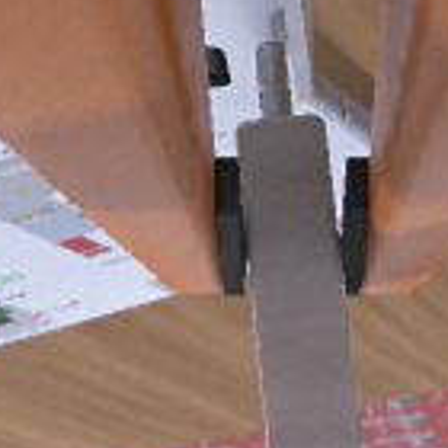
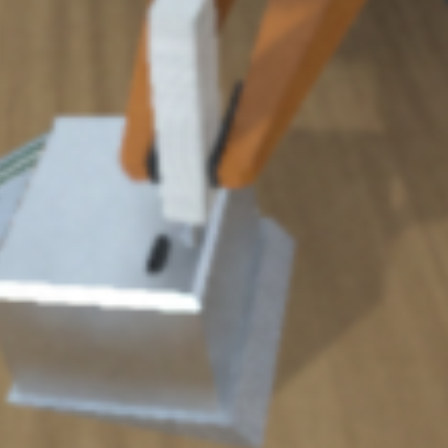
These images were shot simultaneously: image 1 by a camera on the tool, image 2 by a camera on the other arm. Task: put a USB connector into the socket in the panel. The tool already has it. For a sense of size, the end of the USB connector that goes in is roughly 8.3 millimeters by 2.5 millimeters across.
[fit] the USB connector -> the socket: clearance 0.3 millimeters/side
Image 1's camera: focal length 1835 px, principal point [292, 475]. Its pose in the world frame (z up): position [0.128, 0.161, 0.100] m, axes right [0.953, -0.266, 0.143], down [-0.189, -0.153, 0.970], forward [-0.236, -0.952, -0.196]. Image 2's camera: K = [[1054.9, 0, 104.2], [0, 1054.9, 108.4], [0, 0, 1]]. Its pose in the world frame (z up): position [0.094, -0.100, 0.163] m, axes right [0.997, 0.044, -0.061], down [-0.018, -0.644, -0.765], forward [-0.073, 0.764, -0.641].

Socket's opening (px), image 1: [210, 67]
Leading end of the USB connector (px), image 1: [270, 60]
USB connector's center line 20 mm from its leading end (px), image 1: [296, 289]
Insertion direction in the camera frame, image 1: [0.00, -0.98, 0.19]
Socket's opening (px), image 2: [158, 254]
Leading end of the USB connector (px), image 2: [195, 229]
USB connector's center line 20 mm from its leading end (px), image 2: [189, 140]
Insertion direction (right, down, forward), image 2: [0.20, 0.77, 0.60]
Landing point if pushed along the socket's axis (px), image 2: [196, 236]
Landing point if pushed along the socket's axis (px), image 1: [270, 43]

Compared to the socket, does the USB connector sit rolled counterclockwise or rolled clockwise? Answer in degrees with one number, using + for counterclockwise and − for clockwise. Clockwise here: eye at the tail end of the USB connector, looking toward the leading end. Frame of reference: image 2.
-3

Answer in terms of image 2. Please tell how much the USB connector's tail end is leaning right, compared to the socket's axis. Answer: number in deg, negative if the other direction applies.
5

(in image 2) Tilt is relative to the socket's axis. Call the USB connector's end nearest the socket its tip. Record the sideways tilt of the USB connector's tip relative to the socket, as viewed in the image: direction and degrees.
Left, 5°

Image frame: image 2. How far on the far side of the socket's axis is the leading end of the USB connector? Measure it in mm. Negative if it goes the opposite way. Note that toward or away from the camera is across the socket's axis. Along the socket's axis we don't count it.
2.2

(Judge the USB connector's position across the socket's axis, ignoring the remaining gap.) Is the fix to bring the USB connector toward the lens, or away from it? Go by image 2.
Toward the lens, 2.2 mm.

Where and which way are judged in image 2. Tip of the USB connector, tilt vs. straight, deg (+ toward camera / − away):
-3°

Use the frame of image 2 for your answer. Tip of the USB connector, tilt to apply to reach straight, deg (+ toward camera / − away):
3°

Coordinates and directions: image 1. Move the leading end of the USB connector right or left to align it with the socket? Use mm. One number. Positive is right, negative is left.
-5.1

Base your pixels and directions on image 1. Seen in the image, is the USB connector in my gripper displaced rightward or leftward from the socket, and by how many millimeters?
Rightward, 5.1 mm
